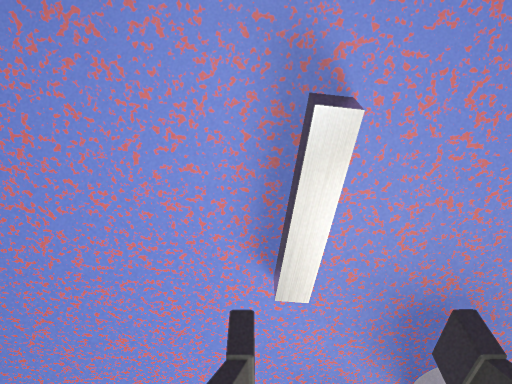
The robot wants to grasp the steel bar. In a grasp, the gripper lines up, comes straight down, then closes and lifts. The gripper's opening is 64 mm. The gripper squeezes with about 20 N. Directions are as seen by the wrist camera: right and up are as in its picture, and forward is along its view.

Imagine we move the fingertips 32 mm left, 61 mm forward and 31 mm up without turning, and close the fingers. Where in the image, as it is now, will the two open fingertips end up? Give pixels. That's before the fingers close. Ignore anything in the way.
(196, 225) and (316, 224)

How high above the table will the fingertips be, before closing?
12 mm

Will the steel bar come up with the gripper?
No

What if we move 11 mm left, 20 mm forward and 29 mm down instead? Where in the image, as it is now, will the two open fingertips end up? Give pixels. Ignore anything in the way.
(226, 382) and (384, 382)

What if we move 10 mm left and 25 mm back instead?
(218, 372) and (456, 372)

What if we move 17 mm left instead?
(206, 332) and (391, 332)

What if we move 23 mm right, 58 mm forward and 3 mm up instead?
(298, 279) and (421, 279)

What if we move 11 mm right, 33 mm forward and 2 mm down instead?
(278, 304) and (422, 304)

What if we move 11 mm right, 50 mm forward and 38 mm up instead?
(277, 212) and (406, 212)

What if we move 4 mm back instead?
(254, 338) and (447, 338)
